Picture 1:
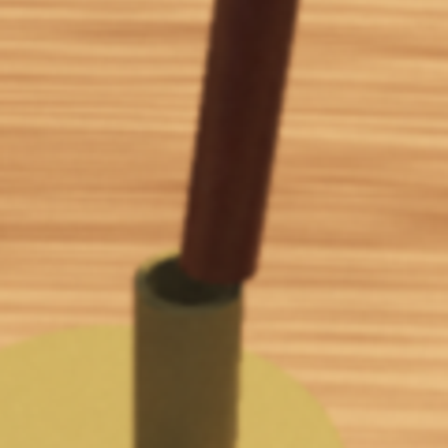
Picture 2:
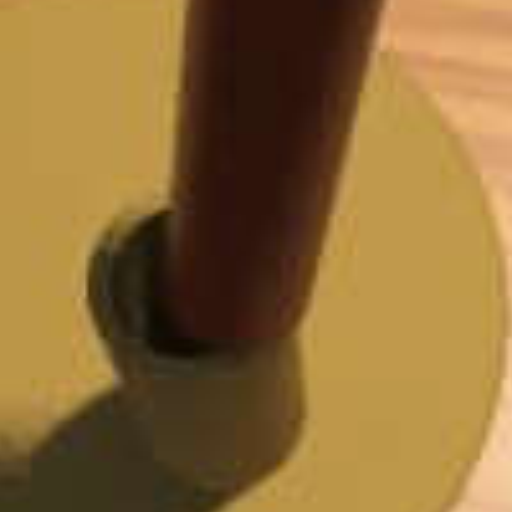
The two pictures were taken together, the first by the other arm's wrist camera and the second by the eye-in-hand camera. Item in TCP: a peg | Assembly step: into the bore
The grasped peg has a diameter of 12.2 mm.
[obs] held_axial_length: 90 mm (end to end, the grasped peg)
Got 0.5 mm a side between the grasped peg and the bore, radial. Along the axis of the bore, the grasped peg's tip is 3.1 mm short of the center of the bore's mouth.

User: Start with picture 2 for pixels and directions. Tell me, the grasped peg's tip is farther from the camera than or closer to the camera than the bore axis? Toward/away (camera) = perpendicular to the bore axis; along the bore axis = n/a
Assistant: Closer
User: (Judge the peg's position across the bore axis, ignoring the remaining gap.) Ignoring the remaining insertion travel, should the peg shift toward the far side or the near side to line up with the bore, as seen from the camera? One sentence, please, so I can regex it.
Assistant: It should shift toward the far side.
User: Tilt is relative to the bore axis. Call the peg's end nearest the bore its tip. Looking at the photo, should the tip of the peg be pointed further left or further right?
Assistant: It should be pointed further right.
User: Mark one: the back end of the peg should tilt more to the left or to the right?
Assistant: left
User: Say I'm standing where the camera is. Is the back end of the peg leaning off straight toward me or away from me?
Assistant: Away
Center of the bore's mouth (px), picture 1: (189, 279)
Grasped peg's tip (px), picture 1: (218, 265)
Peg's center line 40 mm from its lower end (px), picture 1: (254, 18)
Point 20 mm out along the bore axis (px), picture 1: (191, 170)
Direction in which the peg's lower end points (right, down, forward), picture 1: [-0.15, 0.79, 0.60]
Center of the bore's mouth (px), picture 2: (189, 280)
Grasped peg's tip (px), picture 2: (237, 282)
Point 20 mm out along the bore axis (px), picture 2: (168, 203)
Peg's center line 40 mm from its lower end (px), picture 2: (279, 30)
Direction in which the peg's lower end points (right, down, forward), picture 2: [-0.12, 0.50, 0.86]
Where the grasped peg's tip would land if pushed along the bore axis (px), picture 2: (239, 293)
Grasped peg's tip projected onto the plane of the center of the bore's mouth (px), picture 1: (217, 281)
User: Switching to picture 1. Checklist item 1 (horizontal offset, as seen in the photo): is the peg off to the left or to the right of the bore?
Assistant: Right
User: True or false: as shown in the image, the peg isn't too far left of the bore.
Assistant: True
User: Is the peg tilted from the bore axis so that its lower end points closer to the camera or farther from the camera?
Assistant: Closer
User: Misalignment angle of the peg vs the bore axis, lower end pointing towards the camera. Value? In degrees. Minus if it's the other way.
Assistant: 9
